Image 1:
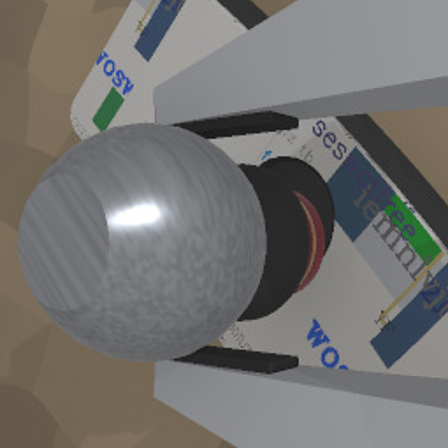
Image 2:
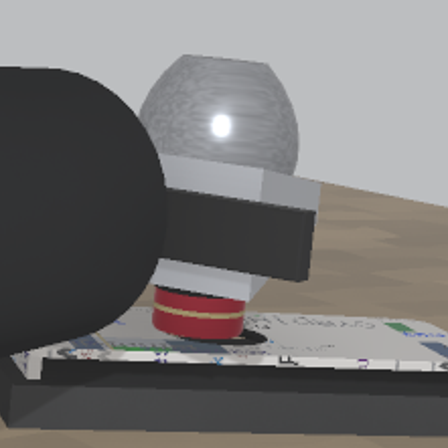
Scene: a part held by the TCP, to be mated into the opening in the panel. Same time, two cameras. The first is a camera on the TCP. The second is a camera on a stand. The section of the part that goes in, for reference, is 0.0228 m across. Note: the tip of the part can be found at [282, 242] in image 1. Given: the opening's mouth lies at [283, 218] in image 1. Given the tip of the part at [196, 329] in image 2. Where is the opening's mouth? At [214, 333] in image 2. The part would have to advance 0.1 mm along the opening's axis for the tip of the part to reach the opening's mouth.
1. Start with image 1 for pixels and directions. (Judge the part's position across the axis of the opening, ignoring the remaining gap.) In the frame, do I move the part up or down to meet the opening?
up
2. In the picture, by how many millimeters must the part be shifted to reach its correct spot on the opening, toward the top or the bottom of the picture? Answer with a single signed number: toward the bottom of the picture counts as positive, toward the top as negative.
-5.1 mm
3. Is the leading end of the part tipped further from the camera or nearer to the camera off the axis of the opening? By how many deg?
0.0 degrees
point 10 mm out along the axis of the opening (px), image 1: [259, 217]
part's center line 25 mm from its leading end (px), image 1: [218, 242]
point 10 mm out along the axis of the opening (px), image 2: [219, 294]
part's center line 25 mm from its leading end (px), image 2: [207, 231]
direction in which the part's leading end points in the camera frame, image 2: [-0.11, 0.99, 0.11]
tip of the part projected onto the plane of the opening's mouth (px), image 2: [196, 330]
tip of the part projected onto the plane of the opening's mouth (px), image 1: [282, 242]
